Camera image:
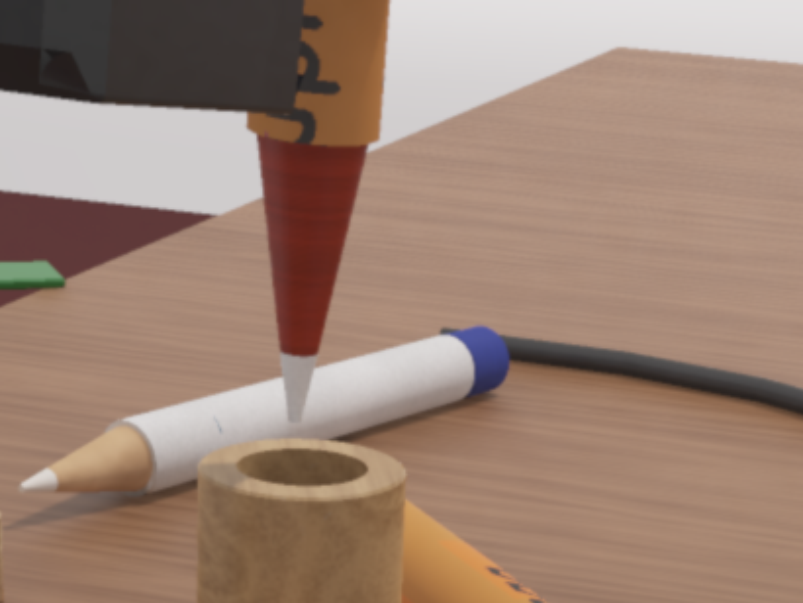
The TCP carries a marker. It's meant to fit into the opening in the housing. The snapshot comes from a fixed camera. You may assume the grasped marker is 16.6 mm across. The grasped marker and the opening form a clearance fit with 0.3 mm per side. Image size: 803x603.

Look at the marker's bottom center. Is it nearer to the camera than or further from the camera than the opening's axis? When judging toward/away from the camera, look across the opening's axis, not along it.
Further
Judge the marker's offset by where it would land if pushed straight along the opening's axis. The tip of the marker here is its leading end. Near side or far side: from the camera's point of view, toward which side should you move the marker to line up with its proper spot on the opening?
Near side
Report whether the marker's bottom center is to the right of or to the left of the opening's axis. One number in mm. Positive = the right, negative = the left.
-1.1
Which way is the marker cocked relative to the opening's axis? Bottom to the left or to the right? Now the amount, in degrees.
2.5 degrees left
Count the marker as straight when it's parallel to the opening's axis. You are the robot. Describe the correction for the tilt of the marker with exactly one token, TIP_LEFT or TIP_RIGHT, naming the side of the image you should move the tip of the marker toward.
TIP_RIGHT
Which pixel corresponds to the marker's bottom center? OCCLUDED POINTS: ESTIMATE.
(294, 421)
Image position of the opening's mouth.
(302, 466)
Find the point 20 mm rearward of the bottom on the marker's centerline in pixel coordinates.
(304, 269)
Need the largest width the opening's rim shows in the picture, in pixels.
132
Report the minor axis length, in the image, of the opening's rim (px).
38
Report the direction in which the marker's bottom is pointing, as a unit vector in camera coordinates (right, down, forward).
[-0.10, 0.91, 0.41]
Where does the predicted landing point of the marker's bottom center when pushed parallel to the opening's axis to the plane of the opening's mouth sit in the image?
(293, 460)
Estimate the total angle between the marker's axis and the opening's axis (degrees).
2.8
